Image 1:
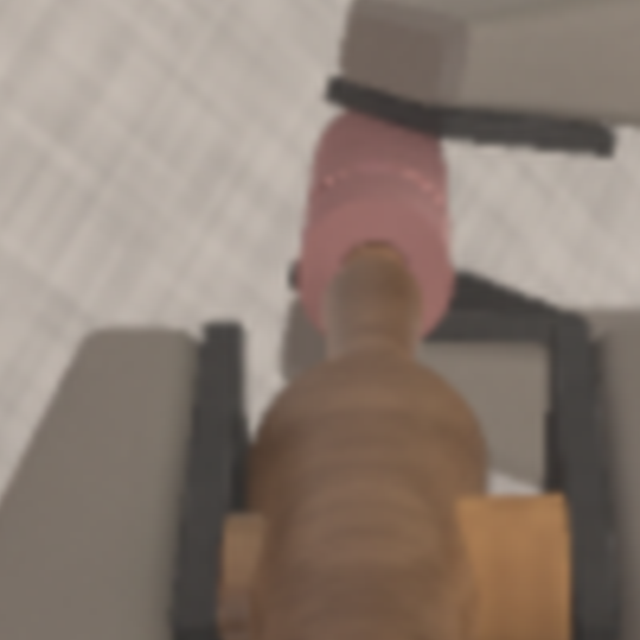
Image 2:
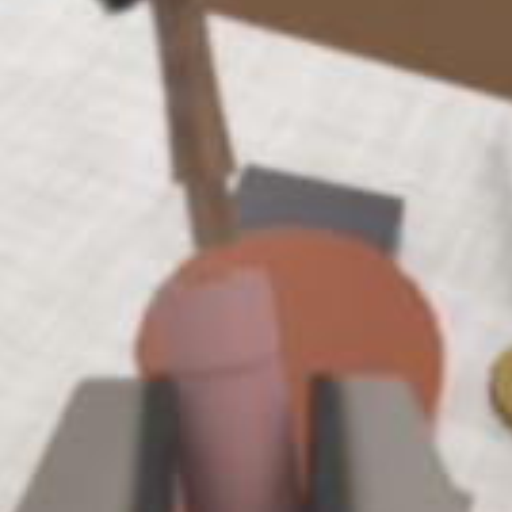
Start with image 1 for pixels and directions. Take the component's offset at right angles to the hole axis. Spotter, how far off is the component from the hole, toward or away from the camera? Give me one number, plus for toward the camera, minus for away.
+1 mm

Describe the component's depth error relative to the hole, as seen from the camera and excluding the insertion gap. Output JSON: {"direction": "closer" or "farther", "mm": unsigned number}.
{"direction": "closer", "mm": 1}
